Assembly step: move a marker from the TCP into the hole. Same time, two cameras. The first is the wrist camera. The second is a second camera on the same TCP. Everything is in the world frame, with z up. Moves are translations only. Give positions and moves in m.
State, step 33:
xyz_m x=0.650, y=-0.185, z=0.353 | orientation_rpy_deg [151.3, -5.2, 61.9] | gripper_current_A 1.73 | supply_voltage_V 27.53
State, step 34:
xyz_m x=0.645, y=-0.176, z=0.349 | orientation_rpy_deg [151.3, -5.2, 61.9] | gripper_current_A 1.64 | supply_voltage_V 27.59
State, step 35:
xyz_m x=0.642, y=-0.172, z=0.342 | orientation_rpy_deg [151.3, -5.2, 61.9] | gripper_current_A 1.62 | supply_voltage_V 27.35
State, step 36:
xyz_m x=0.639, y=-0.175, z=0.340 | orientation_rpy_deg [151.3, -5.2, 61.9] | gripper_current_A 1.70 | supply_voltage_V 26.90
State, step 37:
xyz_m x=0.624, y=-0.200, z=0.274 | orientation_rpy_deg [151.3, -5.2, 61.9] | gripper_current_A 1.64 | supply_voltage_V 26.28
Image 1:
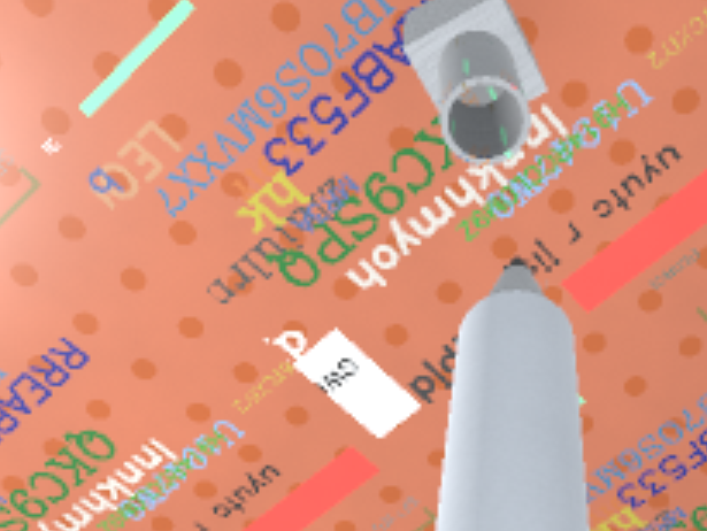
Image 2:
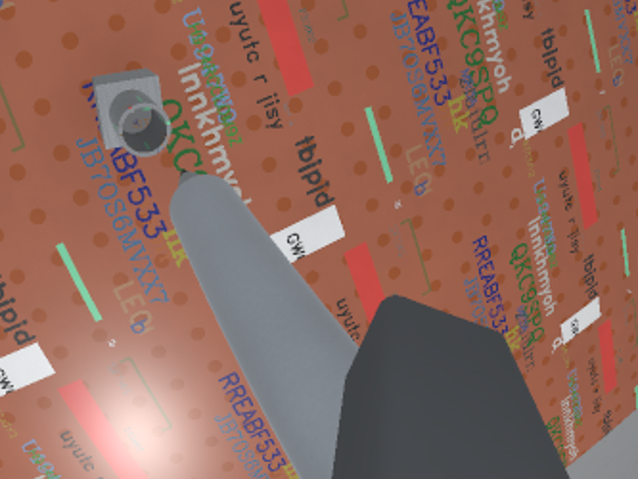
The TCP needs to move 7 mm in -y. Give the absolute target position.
x=0.624, y=-0.207, z=0.274
